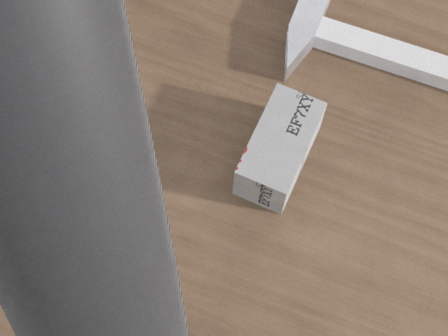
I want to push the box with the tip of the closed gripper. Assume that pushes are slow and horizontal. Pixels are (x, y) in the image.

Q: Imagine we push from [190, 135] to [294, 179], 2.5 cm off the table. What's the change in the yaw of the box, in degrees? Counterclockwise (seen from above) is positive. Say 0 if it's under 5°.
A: 53
